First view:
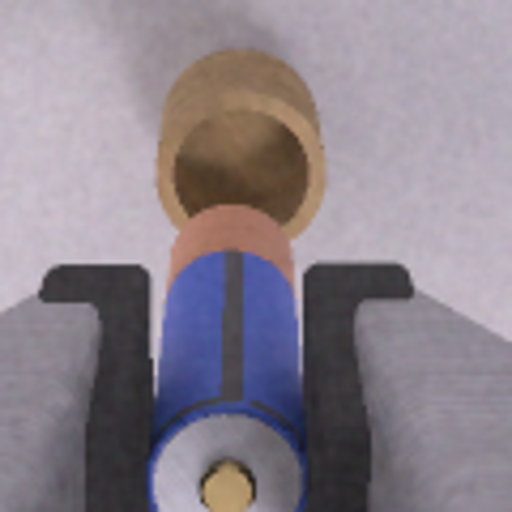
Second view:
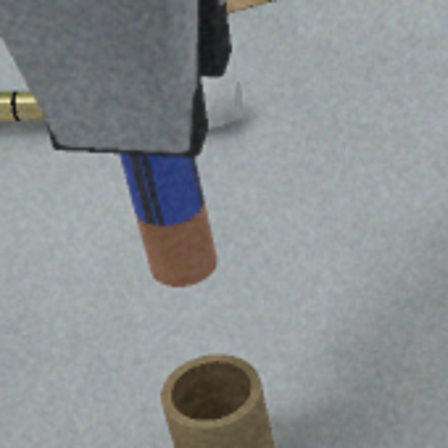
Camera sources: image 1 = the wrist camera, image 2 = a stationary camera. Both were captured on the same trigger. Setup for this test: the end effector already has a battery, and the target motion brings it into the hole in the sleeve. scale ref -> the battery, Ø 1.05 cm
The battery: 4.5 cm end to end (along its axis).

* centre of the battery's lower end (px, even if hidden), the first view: [231, 261]
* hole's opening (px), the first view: [241, 175]
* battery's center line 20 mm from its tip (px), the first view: [230, 347]
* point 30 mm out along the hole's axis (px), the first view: [244, 275]
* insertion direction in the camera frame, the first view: [-0.04, -0.23, 0.97]
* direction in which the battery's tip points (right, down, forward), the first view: [-0.03, -0.23, 0.97]
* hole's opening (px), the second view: [211, 390]
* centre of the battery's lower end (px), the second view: [184, 265]
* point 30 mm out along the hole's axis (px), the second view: [178, 257]
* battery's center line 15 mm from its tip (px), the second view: [165, 190]
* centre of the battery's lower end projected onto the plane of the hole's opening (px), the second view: [214, 385]
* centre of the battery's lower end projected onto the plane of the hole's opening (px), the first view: [230, 172]
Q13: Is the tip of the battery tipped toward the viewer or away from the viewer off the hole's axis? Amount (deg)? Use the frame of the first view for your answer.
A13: 0°
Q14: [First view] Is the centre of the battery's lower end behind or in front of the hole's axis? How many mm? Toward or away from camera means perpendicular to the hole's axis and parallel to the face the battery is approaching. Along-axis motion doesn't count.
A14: 0.3 mm in front
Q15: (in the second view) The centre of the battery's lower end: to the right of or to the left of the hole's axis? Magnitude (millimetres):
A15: 0.6 mm right
